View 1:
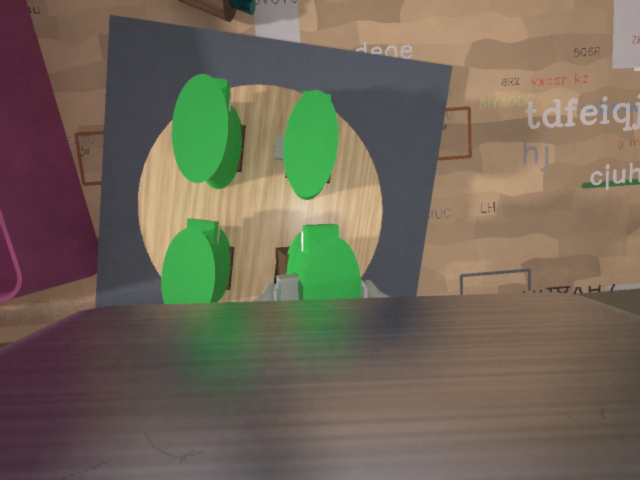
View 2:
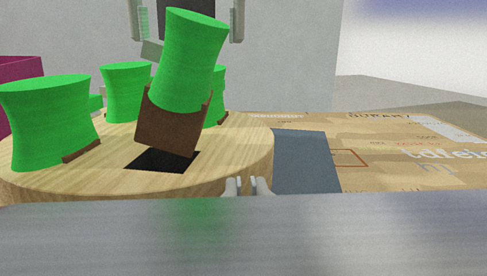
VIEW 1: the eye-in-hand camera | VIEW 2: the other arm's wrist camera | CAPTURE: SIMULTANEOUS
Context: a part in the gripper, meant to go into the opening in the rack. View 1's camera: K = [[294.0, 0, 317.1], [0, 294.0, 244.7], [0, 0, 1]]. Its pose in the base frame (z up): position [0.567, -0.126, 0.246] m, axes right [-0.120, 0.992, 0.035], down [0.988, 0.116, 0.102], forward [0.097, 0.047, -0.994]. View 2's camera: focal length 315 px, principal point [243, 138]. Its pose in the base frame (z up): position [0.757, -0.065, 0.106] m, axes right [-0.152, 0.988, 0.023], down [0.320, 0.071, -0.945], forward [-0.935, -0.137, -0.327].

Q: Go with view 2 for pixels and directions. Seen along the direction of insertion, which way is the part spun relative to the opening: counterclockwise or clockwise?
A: It's spun counterclockwise.
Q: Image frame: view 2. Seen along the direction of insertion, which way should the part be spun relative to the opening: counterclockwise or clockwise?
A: It should be spun clockwise.
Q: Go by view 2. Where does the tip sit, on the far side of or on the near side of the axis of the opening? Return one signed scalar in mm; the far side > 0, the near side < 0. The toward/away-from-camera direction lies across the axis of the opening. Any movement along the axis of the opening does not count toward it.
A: 7.0
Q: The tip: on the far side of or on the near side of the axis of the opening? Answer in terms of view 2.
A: far side
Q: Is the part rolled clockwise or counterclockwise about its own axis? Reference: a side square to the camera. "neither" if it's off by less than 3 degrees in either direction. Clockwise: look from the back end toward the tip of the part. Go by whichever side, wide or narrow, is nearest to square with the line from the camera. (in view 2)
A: clockwise
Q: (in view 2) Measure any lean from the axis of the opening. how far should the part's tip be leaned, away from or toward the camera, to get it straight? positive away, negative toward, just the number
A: -7°
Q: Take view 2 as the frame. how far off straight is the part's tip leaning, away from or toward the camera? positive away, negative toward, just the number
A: +7°
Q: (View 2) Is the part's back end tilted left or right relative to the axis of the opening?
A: right
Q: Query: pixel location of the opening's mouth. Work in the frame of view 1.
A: [296, 275]
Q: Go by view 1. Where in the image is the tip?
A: [297, 267]
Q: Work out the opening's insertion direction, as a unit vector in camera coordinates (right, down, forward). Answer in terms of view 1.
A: [-0.04, -0.10, 0.99]
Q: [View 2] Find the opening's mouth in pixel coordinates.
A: [164, 159]
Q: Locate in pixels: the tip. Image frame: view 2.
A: [169, 139]
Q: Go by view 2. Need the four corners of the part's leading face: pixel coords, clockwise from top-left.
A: [151, 122], [198, 137], [190, 158], [134, 141]
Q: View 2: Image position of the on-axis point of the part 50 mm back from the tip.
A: [192, 49]
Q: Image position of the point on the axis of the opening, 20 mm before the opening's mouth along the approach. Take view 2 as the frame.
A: [162, 123]
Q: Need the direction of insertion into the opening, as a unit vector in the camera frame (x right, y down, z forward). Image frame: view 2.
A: [-0.02, 0.94, 0.33]
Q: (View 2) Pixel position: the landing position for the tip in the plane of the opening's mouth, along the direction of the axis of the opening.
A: [170, 153]
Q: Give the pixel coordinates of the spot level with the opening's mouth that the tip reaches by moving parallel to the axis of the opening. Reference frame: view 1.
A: [297, 265]
